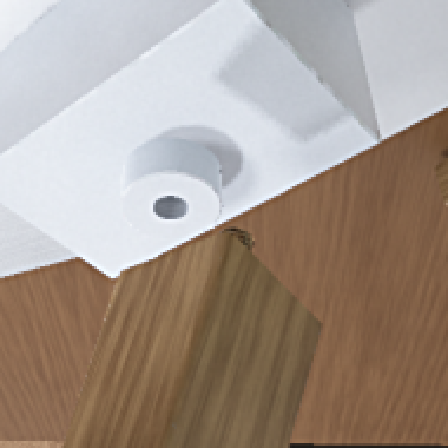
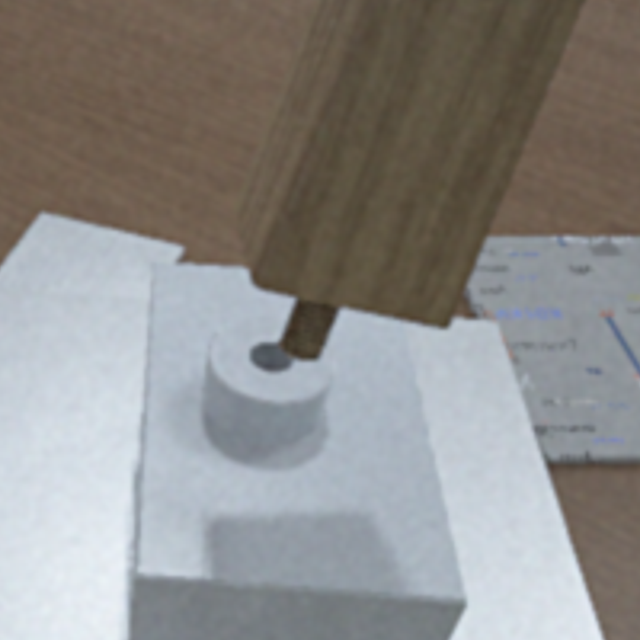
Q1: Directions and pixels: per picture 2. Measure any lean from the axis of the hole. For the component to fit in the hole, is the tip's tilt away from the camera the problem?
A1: No
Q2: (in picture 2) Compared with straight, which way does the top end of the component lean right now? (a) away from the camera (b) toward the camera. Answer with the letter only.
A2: a
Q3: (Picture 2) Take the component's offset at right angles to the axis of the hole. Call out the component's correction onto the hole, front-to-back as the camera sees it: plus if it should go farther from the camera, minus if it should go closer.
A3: +14.9 mm
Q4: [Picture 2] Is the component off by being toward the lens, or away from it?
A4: Toward the lens, 14.9 mm.
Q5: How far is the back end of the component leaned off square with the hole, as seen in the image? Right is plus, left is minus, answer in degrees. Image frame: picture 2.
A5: 9°
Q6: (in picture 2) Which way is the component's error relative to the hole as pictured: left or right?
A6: Right
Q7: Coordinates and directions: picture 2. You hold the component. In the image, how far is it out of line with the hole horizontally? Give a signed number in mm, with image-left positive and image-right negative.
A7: -3.6 mm
